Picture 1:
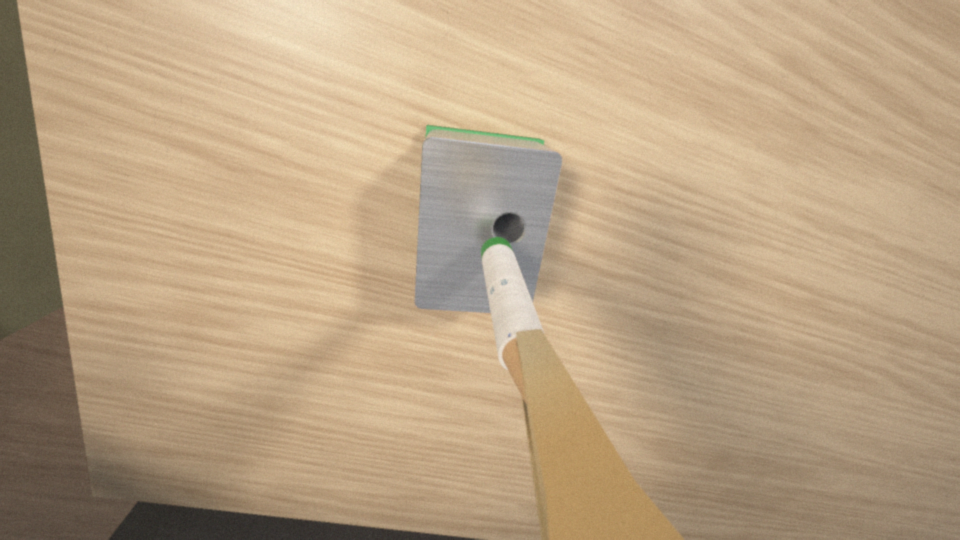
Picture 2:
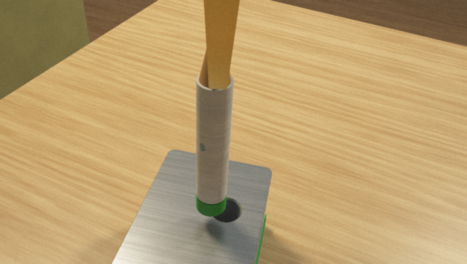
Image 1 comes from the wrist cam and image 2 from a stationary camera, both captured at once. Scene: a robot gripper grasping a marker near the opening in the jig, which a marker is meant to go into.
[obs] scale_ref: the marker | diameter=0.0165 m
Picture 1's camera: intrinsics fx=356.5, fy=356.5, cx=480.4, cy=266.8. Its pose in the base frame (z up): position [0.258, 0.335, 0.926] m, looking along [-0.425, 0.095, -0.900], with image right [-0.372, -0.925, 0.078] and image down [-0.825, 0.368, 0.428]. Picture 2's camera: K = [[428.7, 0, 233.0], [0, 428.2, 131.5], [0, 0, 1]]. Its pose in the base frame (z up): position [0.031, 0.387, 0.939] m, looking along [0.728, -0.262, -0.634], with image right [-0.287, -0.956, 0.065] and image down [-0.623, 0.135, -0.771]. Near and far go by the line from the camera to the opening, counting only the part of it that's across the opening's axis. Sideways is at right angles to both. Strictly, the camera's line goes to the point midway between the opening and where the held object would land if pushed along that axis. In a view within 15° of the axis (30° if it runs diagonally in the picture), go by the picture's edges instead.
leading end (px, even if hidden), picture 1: (496, 251)
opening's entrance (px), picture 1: (508, 228)
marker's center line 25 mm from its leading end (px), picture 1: (501, 272)
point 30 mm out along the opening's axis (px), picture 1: (518, 250)
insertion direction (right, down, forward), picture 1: [-0.08, -0.43, 0.90]
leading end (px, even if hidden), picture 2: (210, 206)
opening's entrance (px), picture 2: (225, 209)
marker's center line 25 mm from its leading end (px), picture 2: (212, 174)
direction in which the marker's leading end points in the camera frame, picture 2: [-0.05, 0.77, 0.64]
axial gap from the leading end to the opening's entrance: 11 mm
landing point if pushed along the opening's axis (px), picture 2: (210, 218)
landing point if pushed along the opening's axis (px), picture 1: (493, 243)

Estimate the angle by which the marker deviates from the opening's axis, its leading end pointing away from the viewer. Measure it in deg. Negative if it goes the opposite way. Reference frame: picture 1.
0

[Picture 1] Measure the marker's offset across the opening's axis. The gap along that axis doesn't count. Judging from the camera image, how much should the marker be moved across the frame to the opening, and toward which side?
10 mm toward the right

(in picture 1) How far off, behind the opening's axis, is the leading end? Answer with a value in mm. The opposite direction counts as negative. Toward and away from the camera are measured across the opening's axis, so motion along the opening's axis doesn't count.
+5
